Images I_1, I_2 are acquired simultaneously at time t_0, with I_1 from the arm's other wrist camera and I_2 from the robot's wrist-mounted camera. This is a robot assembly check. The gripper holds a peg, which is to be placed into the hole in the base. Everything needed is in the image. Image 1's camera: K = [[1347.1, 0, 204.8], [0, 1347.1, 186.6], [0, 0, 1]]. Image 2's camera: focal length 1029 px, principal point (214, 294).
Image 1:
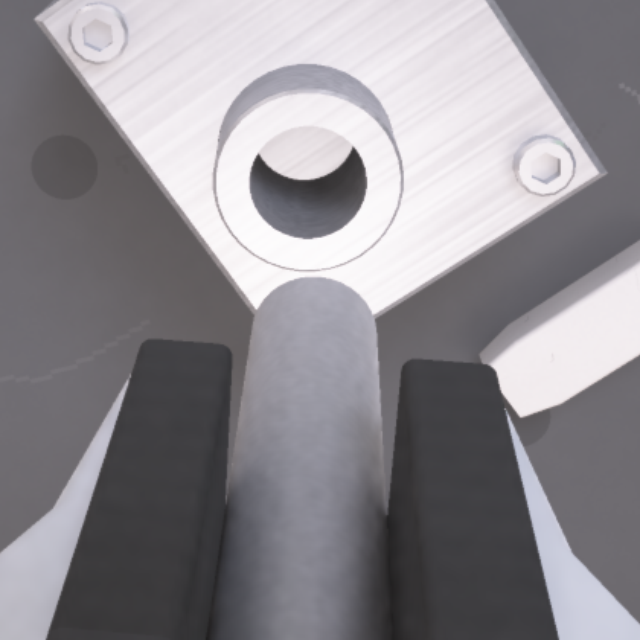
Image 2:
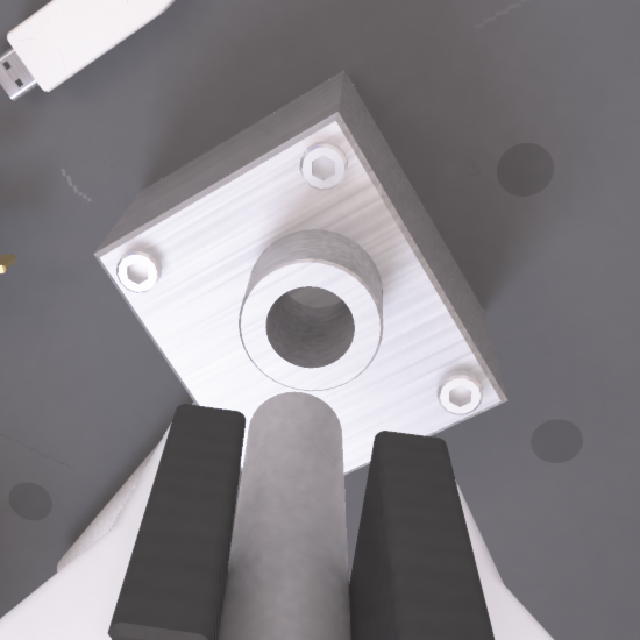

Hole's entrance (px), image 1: (307, 183)
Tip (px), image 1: (314, 333)
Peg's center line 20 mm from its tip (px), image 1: (308, 460)
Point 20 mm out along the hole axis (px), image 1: (312, 244)
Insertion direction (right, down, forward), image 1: [0.05, -0.29, 0.96]
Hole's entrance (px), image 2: (309, 327)
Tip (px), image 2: (295, 434)
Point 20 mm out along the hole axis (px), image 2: (300, 392)
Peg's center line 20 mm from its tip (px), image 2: (289, 536)
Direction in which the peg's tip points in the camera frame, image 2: [0.10, -0.33, 0.94]
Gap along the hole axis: 35 mm
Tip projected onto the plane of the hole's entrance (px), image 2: (312, 311)
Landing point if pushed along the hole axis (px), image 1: (306, 206)

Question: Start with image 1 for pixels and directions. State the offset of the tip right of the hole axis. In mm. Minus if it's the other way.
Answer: 0

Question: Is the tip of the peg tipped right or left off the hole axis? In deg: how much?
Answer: 3° right

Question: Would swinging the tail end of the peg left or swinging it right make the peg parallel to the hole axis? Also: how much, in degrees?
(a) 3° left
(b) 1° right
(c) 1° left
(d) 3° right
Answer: d

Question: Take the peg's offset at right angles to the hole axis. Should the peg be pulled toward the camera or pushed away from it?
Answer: pulled

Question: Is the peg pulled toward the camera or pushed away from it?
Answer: pushed

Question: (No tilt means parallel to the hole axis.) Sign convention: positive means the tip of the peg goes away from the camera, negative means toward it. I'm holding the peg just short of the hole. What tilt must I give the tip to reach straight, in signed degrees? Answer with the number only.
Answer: 2

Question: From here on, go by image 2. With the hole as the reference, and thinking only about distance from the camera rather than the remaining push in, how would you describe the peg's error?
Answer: Closer to the camera than the target

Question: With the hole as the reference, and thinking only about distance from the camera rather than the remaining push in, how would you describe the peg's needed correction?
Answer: Further from the camera
